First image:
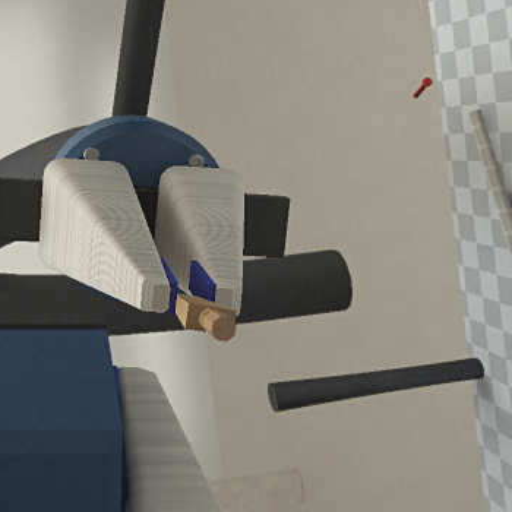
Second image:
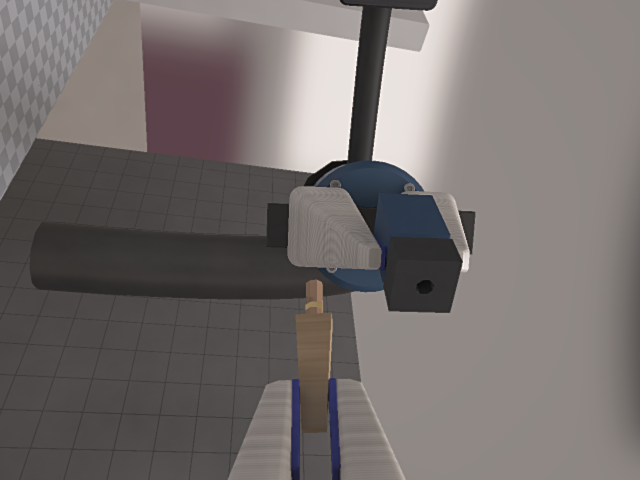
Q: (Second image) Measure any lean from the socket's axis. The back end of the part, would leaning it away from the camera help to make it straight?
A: No
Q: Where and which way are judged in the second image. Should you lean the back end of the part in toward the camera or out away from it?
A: toward
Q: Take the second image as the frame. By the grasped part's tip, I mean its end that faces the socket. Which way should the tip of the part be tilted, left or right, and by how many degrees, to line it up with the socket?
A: Left, 5 degrees
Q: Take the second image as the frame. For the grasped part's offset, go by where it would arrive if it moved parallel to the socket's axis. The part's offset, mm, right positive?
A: -28.4 mm
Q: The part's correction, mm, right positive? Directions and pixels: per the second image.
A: 28.4 mm
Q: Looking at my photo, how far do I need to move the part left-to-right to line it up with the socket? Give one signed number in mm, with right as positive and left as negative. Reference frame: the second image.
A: +28.4 mm
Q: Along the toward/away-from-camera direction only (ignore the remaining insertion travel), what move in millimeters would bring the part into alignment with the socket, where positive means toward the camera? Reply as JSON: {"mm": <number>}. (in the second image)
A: {"mm": -8.6}
